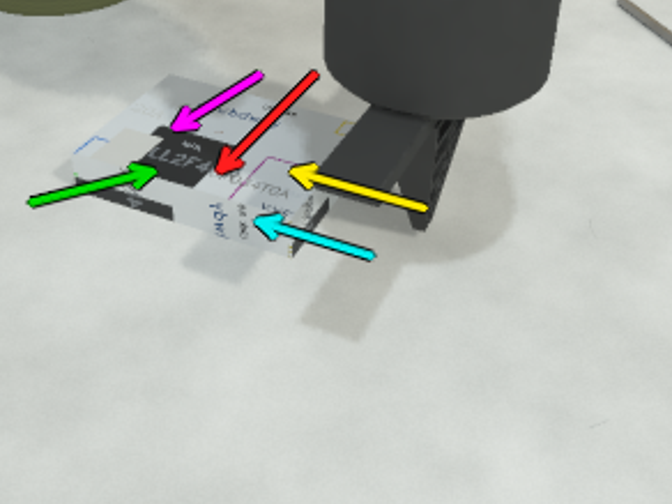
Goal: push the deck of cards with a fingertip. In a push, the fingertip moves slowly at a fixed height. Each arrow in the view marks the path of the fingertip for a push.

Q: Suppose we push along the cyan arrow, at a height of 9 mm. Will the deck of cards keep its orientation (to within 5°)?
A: No
